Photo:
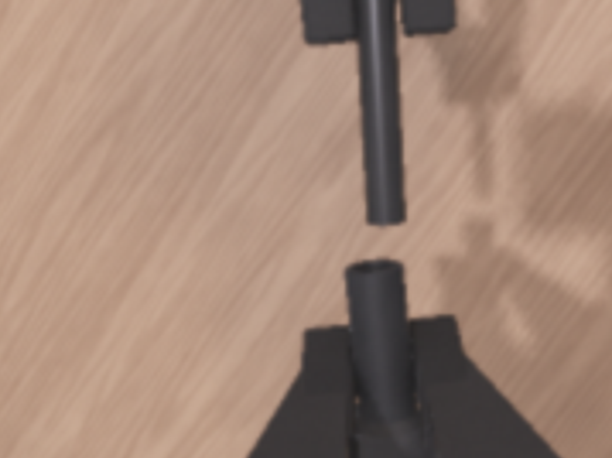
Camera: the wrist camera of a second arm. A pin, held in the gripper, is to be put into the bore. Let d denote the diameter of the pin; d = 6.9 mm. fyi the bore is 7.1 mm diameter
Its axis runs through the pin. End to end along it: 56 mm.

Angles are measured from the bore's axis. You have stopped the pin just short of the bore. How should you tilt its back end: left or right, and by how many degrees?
Left, 2°
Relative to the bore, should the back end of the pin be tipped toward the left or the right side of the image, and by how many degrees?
Toward the left side, 2 degrees
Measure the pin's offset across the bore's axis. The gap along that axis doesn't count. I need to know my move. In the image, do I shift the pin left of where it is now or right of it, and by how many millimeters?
Left of it, 2.8 mm
